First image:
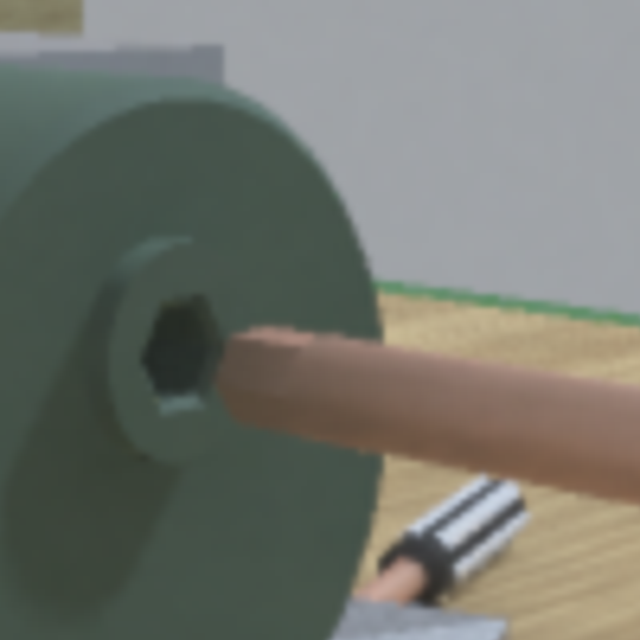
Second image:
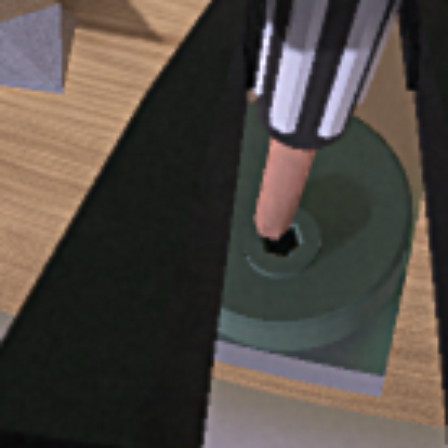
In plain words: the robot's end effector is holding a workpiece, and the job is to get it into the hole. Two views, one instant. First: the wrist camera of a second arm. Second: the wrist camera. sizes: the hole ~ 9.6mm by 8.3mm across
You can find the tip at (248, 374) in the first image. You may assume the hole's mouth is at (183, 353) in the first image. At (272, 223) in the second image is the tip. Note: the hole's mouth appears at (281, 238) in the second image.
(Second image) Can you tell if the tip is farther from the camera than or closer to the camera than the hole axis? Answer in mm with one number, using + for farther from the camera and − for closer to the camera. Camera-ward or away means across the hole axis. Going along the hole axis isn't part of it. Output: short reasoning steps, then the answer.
The second image: tip at (272, 223), hole at (281, 238)
The first image: tip at (248, 374), hole at (183, 353)
Let g be the gap along the axis, d the offset away from the second image's camera, and s the offset to the right in the second image
s ≈ -1.6 mm
In the second image it looks 4.2 mm out along the axis: 0.36 g + 0.93 d + 0.01 s = 4.2
In the first image it looks 5.9 mm out along the axis: 0.76 g + 0.39 d - 0.51 s = 5.9
Solving: g = 5.4 mm, d = 2.4 mm
Answer: 2.4
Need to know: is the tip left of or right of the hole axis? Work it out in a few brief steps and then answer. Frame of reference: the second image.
Tip at (272, 223), hole at (281, 238)
Gap along the axis ≈ 5.5 mm
Pushed straight in, it lands at (273, 231)
Its miss has a component of 6.1 px left
Scale that way ≈ 3.91 px/mm
Offset = 6.1 / 3.91 = 1.6 mm
Answer: Left
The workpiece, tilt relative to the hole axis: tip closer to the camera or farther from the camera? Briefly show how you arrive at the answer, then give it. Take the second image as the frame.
Tip at (272, 223)
50 mm back along its center line: (293, 147)
If it were straight, that would be at (254, 133)
The difference has a component of 19.5 px closer to the camera
At about 4.3 px/mm, that's 19.5 / 4.3 = 4.5 mm
Its back end leans asin(4.5 / 50) = 5° that way, so its tip points farther from the camera
Answer: Farther
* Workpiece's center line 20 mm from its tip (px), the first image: (403, 402)
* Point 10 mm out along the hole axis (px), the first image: (270, 367)
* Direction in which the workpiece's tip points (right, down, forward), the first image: [-0.69, -0.21, 0.69]
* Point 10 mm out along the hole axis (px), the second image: (278, 224)
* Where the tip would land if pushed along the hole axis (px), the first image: (201, 366)
